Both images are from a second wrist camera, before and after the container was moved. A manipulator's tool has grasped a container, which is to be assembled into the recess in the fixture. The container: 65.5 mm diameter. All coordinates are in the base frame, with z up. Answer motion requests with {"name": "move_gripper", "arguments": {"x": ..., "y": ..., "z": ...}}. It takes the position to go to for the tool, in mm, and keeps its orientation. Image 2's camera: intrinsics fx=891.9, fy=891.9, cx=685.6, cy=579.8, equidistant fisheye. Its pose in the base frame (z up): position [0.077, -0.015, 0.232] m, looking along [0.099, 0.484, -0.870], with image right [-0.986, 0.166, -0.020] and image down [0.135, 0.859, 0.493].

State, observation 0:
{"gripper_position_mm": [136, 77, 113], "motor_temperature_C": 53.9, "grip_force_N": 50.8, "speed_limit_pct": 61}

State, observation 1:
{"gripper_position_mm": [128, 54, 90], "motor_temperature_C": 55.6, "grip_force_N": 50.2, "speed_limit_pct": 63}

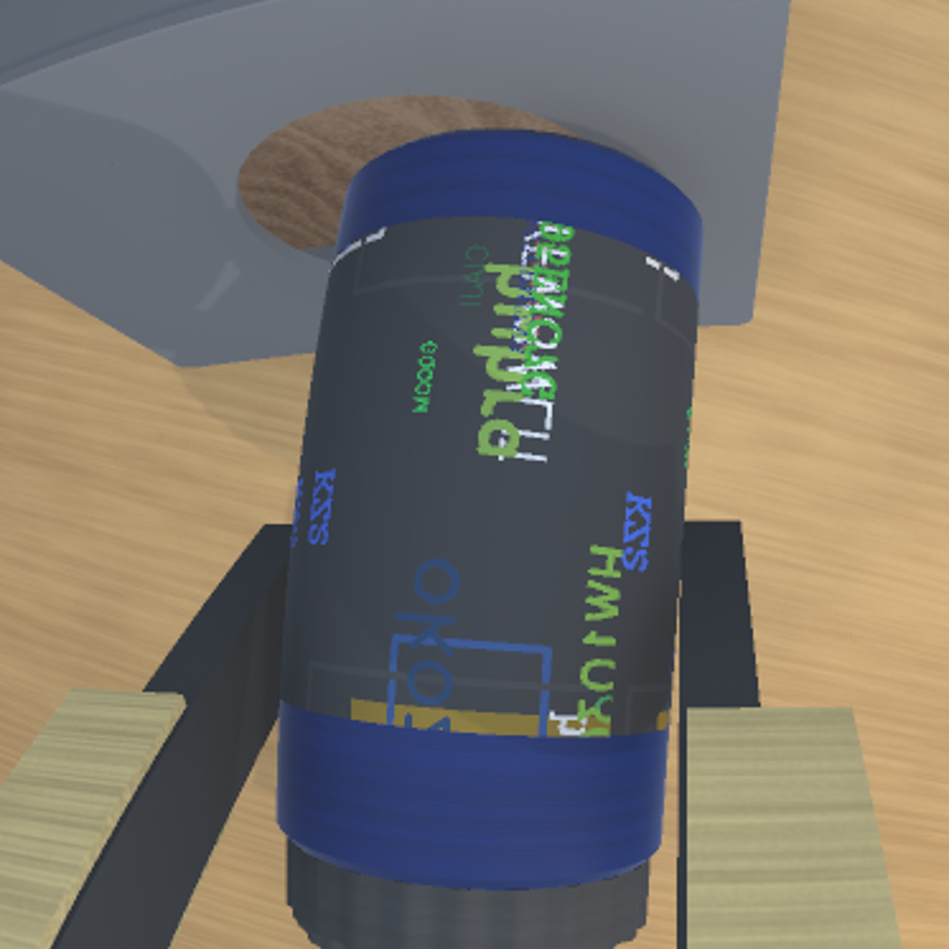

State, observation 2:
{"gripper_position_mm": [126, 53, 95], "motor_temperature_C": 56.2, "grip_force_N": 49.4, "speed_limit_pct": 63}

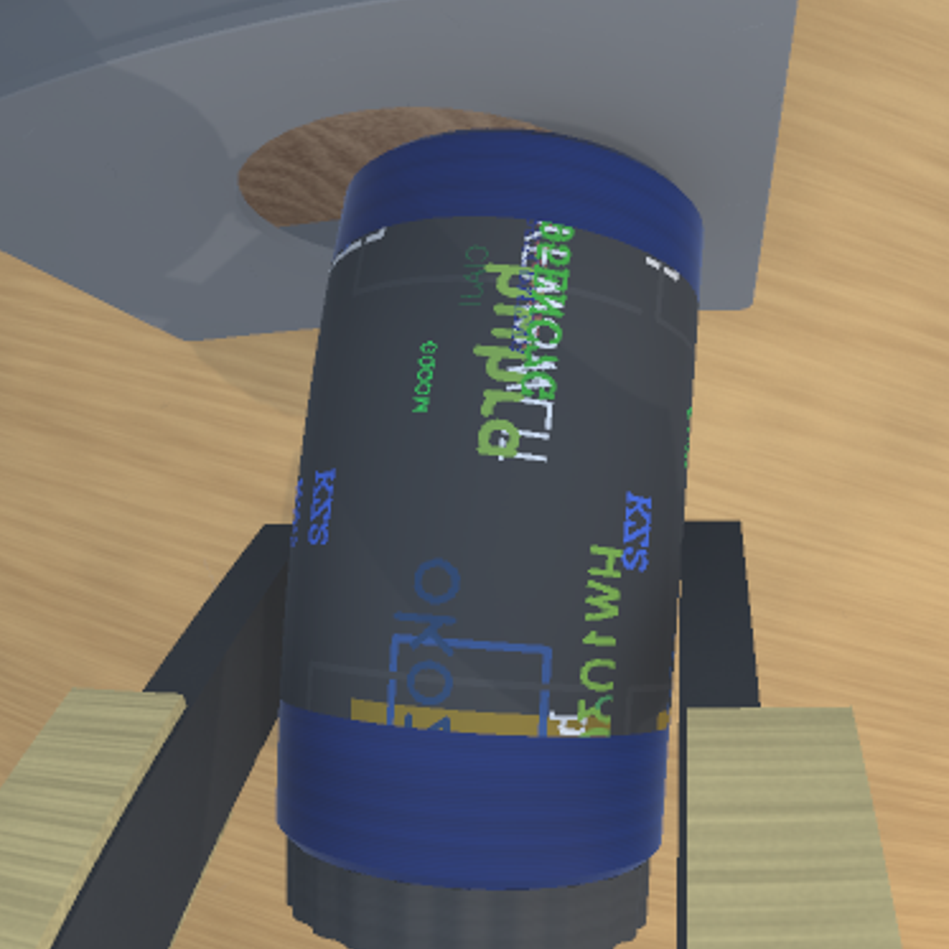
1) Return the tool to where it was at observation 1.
{"name": "move_gripper", "arguments": {"x": 128, "y": 54, "z": 90}}

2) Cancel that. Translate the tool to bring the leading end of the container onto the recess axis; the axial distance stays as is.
{"name": "move_gripper", "arguments": {"x": 144, "y": 51, "z": 94}}
